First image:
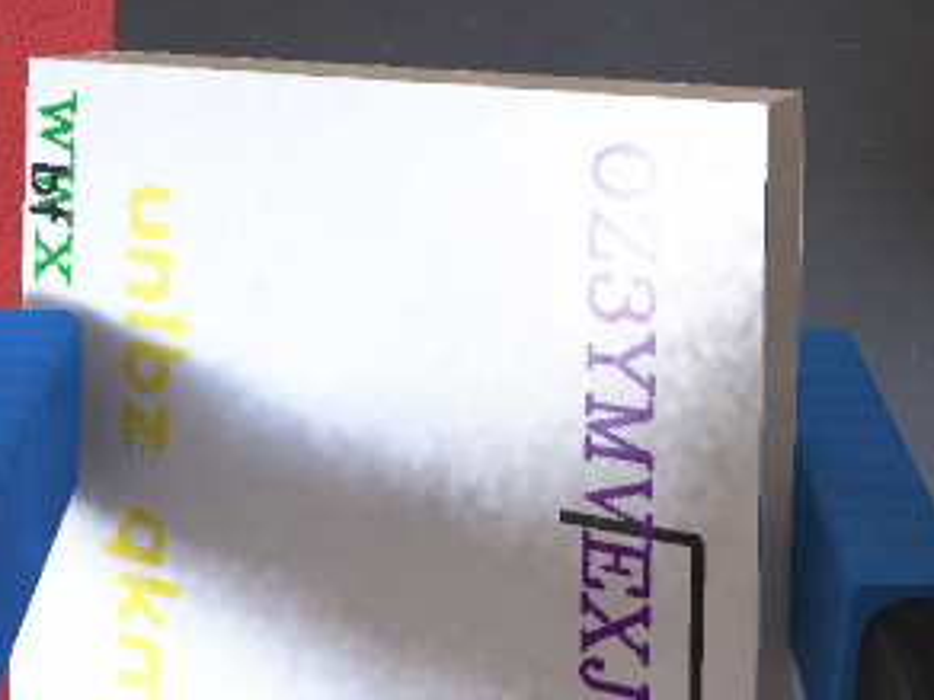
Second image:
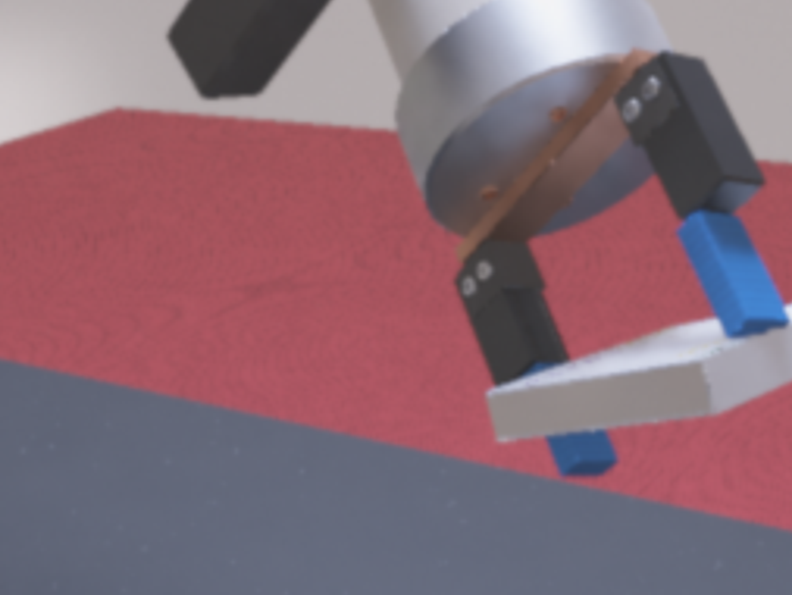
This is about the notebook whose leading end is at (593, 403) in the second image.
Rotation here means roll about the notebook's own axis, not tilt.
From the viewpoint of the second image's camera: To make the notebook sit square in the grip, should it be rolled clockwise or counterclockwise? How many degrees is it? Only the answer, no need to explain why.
26 degrees counterclockwise
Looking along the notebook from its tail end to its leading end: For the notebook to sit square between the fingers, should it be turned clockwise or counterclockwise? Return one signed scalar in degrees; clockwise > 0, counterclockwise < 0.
26
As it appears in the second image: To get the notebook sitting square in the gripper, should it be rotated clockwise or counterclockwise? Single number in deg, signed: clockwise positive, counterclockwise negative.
-26
